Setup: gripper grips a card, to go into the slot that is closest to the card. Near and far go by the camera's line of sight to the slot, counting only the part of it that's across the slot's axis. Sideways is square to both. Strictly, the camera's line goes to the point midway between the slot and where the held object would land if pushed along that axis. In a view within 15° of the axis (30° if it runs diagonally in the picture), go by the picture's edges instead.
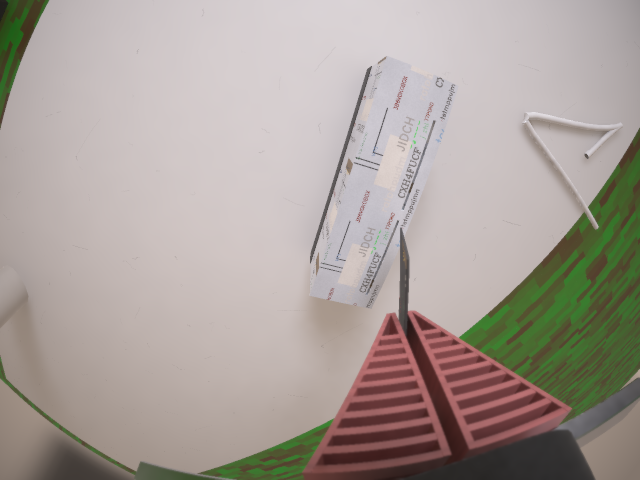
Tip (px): [400, 274]
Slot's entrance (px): [382, 260]
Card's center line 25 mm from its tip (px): [401, 287]
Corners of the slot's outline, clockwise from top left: [396, 222], [398, 222], [368, 294], [366, 293]
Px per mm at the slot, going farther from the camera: 1.4
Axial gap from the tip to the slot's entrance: 17.6 mm
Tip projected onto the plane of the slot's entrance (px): [393, 259]

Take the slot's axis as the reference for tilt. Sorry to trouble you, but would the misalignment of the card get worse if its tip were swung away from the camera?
Yes

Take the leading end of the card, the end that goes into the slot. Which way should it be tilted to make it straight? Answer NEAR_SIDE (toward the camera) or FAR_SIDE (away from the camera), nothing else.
NEAR_SIDE

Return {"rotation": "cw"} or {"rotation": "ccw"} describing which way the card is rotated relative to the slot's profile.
{"rotation": "ccw"}

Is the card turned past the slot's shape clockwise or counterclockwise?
counterclockwise

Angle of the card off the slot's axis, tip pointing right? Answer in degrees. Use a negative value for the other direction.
6

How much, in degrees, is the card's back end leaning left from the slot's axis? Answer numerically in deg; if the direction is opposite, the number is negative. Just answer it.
6
